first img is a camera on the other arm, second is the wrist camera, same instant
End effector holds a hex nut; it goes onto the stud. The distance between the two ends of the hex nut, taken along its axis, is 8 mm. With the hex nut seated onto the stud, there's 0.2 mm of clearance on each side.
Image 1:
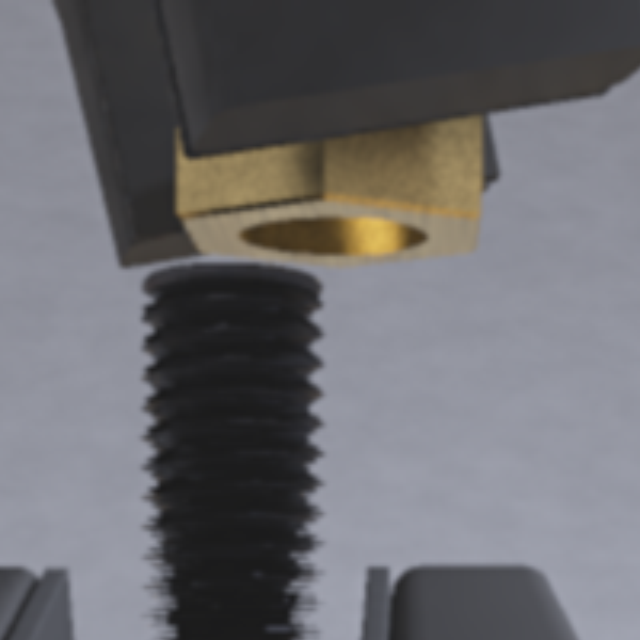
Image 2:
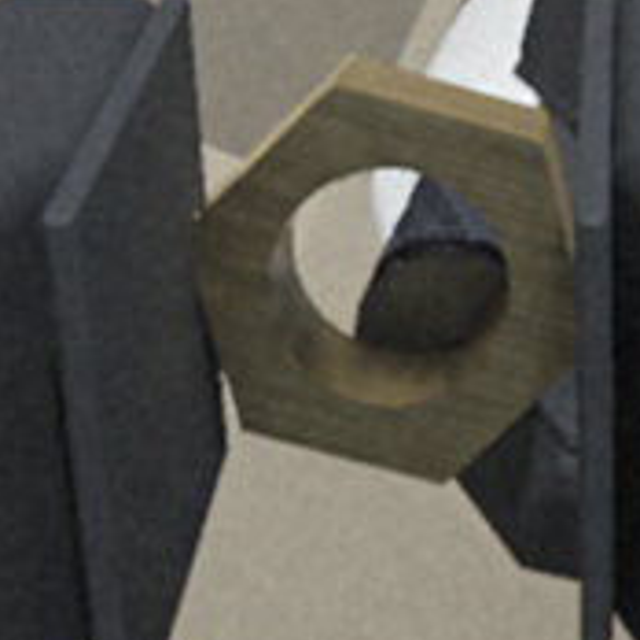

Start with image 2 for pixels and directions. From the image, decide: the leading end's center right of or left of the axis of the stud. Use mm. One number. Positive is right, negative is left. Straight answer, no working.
-4

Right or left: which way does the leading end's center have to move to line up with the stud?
Right

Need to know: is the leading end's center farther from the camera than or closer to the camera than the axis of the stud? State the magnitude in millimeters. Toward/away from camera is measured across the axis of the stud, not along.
5 mm closer

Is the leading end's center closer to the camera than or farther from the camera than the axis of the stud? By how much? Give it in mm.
5 mm closer

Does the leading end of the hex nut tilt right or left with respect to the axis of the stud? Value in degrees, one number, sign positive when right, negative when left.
-1
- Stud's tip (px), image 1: (232, 279)
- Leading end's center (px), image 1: (333, 237)
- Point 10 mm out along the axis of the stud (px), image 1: (231, 89)
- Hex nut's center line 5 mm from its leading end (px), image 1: (333, 144)
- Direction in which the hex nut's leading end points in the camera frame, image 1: [0.00, 1.00, 0.06]
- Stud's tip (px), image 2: (449, 347)
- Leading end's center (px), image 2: (404, 242)
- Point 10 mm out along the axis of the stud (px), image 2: (431, 410)
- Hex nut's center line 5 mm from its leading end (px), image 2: (396, 269)
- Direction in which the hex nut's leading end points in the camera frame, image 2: [-0.01, -0.21, 0.98]
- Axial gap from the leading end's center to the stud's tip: 3 mm
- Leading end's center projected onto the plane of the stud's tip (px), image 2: (410, 228)
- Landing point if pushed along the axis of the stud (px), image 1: (333, 292)
